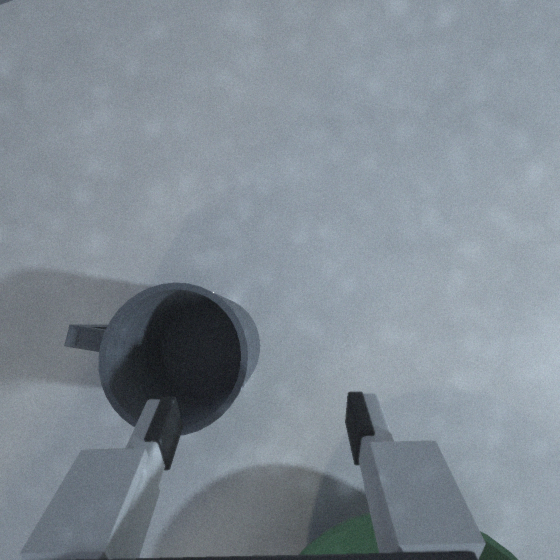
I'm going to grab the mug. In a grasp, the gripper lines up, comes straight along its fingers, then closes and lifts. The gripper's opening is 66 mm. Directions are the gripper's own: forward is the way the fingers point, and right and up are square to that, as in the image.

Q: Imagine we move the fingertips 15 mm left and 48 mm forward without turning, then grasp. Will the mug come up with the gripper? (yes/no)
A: yes
